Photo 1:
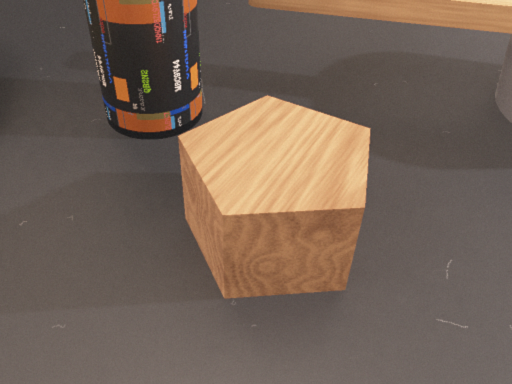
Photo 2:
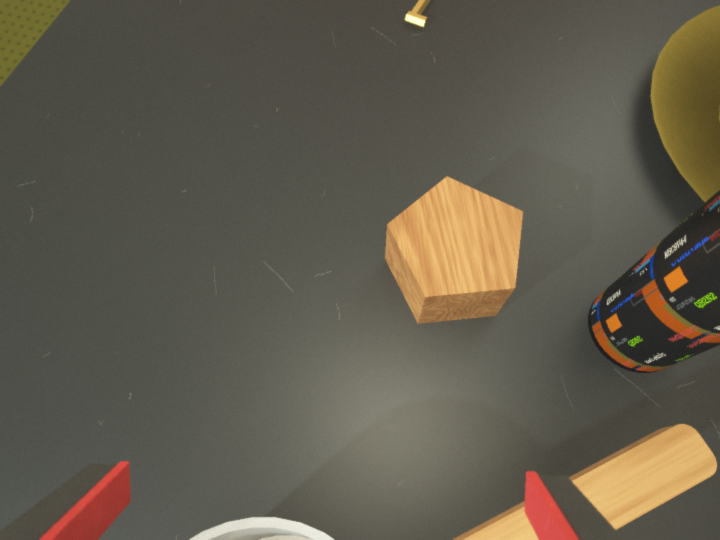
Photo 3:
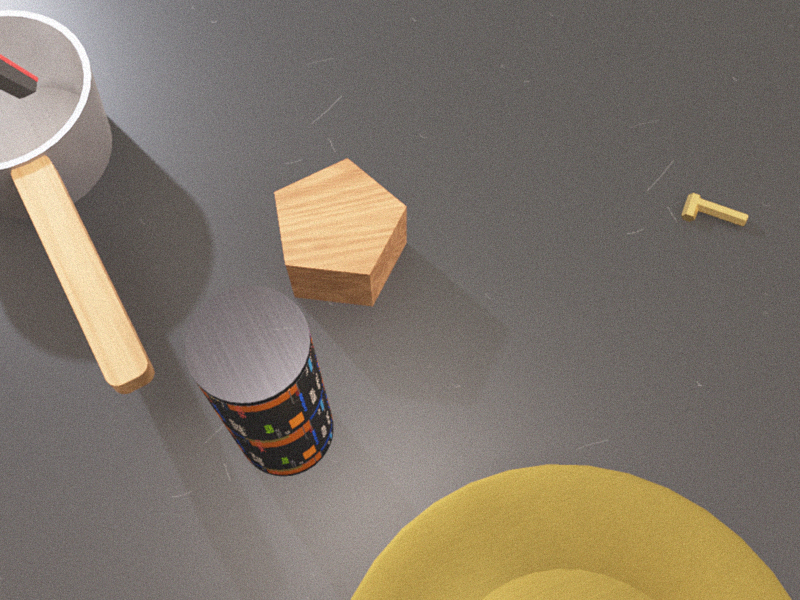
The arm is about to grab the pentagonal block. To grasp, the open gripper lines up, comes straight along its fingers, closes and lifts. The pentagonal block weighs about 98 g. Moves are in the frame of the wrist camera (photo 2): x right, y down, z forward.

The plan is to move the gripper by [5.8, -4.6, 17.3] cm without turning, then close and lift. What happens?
It's held firmly, and lifts cleanly.

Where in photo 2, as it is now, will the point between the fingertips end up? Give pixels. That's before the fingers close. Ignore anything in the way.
[448, 274]

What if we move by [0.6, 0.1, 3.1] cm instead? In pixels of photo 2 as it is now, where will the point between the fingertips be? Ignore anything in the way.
[354, 441]

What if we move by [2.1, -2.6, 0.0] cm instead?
[419, 368]
